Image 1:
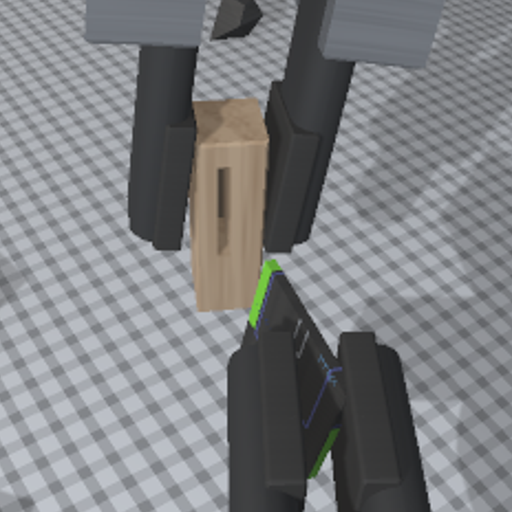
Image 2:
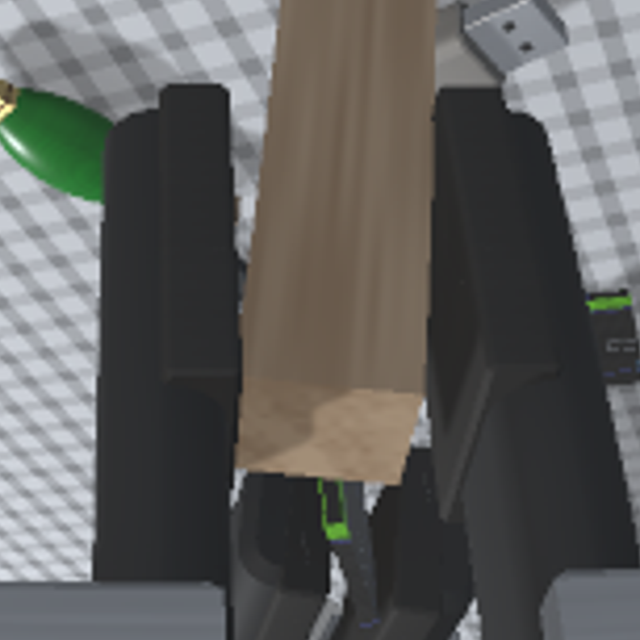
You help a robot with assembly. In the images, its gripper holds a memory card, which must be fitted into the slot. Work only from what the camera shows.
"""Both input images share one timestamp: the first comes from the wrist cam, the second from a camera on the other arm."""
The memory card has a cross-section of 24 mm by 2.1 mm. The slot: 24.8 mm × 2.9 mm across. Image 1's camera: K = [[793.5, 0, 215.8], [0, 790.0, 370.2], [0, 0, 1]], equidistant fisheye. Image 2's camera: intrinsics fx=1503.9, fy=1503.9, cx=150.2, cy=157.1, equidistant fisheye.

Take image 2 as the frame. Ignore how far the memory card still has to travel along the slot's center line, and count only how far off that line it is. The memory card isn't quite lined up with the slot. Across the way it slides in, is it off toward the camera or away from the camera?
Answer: away

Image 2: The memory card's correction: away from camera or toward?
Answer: Toward the camera.

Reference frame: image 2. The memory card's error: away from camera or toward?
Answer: Away from the camera.

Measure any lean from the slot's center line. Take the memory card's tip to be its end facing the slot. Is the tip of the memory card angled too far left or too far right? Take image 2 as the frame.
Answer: Too far left

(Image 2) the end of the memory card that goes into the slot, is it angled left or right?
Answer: left

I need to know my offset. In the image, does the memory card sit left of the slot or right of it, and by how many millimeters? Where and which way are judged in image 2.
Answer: Right of it, 2.7 mm
